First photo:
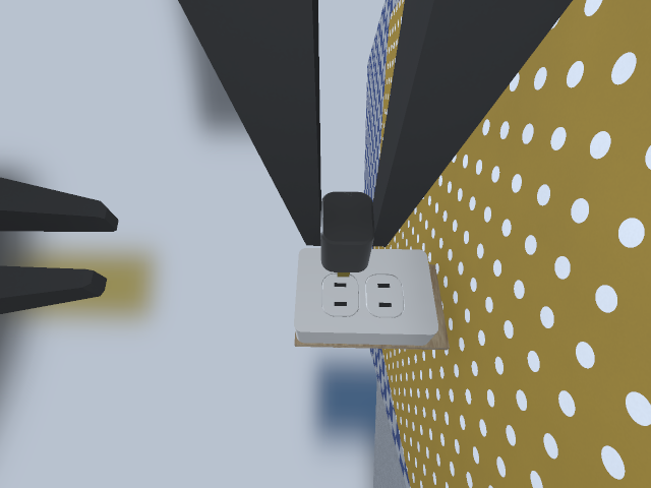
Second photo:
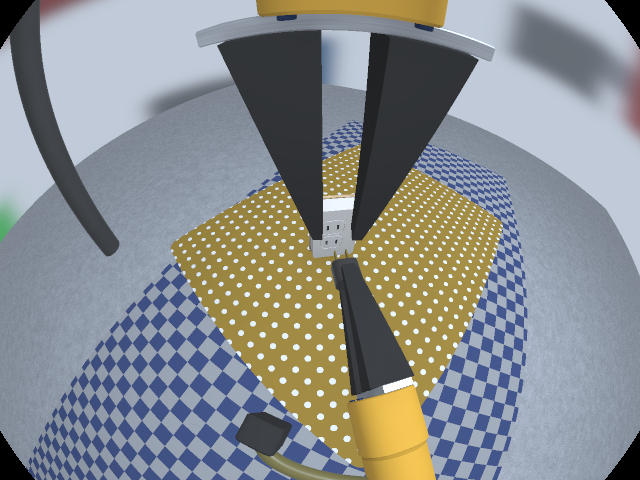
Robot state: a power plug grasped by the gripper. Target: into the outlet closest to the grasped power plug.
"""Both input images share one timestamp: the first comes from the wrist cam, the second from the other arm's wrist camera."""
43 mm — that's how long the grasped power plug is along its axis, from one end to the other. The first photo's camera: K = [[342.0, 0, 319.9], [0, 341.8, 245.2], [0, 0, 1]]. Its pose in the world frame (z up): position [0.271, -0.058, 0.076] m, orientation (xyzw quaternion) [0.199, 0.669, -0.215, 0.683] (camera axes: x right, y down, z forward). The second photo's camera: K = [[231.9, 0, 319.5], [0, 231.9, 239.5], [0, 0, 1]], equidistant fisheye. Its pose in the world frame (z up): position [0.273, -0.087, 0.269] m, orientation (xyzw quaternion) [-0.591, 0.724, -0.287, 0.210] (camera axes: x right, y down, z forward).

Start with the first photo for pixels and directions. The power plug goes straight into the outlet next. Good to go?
Yes. It's lined up and straight, so guide it straight in.
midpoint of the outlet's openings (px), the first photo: (340, 294)
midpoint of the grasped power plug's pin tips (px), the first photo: (343, 265)
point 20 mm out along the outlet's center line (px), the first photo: (341, 279)
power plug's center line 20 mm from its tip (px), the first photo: (344, 244)
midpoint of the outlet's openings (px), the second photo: (332, 227)
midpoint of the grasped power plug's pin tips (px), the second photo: (340, 251)
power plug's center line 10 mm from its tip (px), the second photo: (342, 258)
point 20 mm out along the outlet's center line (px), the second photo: (336, 239)
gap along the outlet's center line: 37.5 mm
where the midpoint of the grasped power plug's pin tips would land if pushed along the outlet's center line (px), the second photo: (332, 227)
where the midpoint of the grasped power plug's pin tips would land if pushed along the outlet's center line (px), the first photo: (340, 294)
